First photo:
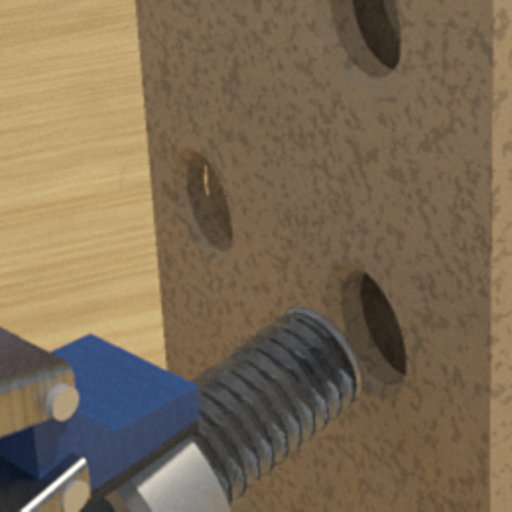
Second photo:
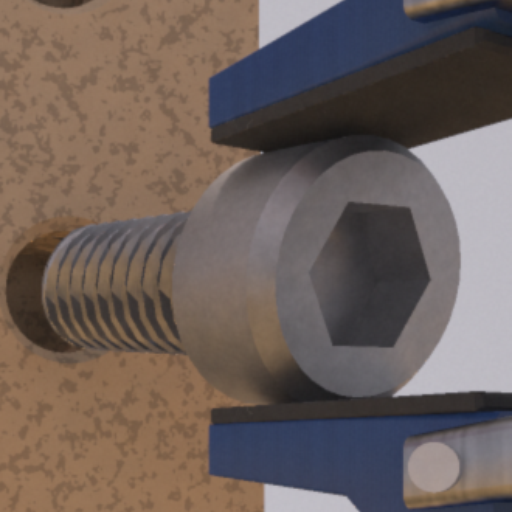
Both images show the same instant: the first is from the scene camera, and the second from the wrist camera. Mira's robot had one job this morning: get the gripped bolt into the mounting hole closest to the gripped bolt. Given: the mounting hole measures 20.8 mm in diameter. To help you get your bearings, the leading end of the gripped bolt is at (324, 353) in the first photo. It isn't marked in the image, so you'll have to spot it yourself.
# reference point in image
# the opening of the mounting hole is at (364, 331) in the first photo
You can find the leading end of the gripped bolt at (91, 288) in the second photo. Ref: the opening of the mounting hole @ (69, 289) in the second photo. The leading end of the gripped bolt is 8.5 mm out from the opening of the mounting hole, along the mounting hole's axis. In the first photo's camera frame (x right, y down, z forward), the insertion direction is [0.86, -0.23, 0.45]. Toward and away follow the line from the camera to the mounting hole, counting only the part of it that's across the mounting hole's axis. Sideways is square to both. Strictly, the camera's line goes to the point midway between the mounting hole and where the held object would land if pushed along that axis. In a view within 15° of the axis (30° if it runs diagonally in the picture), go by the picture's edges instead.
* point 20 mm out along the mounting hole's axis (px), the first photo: (267, 368)
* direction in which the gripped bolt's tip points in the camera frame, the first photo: [0.72, -0.42, 0.56]
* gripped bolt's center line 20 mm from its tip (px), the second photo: (180, 284)
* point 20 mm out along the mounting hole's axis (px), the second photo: (124, 265)
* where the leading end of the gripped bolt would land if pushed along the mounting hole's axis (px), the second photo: (69, 297)
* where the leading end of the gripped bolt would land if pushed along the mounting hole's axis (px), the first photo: (364, 337)
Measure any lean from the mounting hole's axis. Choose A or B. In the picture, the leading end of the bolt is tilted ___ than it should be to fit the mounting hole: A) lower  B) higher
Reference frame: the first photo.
B
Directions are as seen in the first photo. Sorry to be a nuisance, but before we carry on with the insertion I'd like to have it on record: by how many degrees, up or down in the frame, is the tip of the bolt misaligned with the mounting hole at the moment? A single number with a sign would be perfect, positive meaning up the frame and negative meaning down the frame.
+14°
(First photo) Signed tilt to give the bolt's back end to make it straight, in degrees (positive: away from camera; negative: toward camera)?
+5°
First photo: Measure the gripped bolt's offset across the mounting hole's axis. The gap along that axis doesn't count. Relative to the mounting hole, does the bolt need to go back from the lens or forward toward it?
Forward toward the lens, 0.8 mm.
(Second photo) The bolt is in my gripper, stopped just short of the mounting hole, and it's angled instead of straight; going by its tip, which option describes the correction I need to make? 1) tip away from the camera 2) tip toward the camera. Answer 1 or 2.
1
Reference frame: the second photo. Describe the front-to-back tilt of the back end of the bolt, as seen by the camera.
Leaning away from the camera
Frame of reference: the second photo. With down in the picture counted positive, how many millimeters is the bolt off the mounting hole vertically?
1.2 mm
